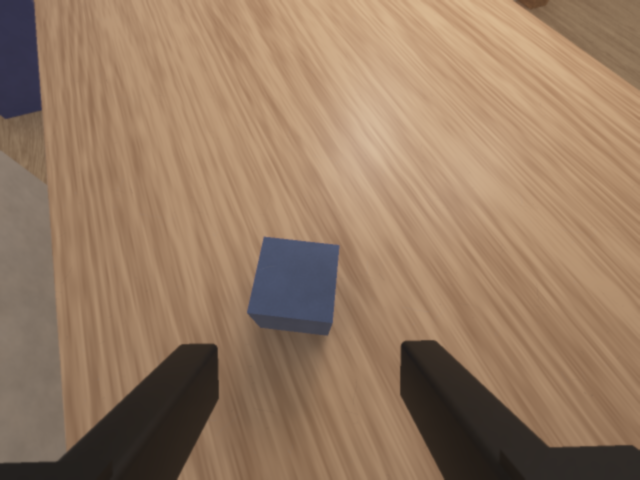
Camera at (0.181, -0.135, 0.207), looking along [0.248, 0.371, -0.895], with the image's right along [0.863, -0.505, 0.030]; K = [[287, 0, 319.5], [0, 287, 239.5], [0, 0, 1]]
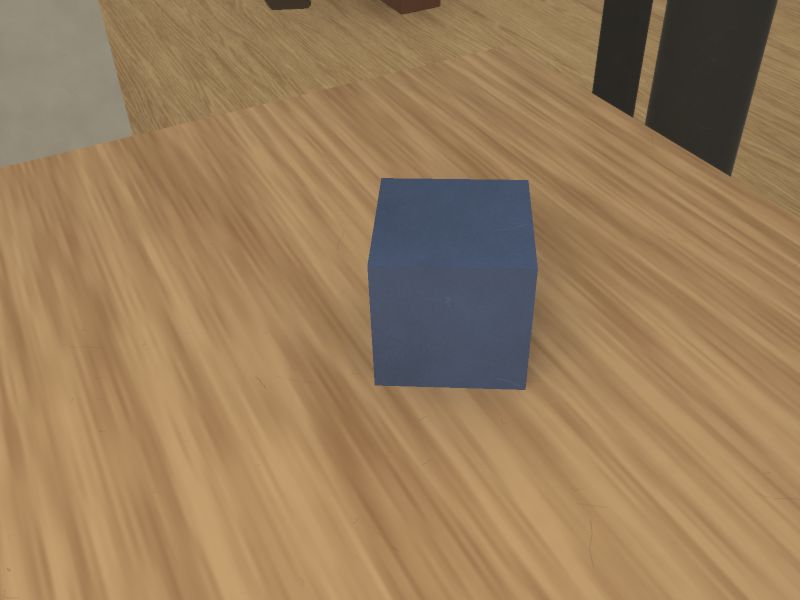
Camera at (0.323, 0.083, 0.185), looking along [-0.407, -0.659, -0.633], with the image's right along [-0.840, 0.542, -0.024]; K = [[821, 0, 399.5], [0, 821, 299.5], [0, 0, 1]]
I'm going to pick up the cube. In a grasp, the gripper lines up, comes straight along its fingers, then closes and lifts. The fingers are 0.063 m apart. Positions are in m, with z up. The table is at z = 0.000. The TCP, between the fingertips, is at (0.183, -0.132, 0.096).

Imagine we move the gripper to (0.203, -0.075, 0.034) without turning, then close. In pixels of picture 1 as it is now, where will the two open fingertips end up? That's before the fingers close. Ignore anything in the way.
(243, 272) and (343, 271)

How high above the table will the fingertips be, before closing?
0.034 m

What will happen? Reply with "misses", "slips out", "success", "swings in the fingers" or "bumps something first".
success
